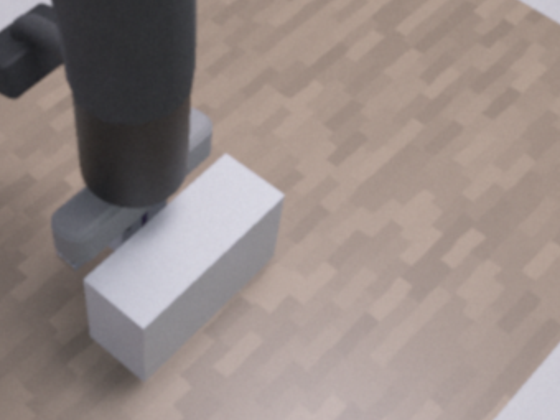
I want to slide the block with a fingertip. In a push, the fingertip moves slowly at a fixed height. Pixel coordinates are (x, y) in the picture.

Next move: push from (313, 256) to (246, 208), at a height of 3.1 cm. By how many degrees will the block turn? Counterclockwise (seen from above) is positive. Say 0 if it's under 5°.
23
